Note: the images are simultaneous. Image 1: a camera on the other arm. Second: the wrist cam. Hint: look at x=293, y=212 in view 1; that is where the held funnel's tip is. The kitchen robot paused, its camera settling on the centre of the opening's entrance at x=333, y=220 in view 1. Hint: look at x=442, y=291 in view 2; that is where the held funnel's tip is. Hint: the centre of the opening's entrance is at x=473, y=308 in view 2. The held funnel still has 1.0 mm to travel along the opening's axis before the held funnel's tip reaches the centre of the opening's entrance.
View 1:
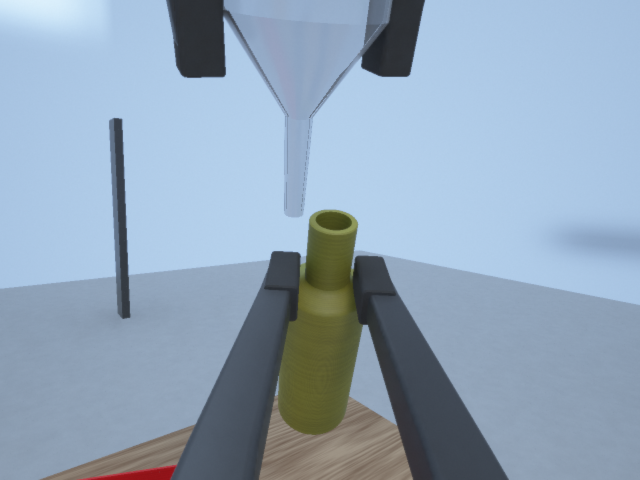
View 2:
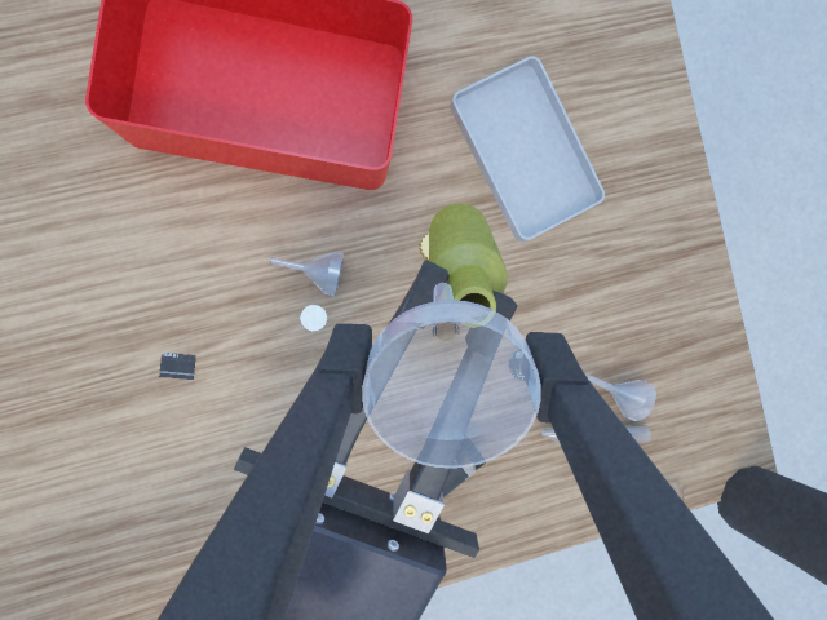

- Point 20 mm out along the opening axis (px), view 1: x=340, y=162
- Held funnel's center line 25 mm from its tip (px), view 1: x=297, y=137
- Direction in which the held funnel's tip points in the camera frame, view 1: [-0.08, 0.83, 0.55]
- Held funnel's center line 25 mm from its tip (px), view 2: x=445, y=321
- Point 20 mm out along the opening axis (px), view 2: x=479, y=333
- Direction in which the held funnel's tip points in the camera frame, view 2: [0.03, -0.42, 0.91]
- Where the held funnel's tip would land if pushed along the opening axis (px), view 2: x=442, y=289
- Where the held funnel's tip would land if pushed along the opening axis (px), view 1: x=293, y=215

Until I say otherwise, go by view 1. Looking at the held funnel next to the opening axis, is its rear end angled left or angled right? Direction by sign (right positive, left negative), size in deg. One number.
0.0

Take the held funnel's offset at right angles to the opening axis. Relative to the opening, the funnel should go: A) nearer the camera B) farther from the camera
A

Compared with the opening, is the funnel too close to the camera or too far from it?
Too far

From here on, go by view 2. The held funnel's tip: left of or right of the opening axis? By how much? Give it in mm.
10.0 mm left

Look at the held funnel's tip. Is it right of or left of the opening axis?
Left
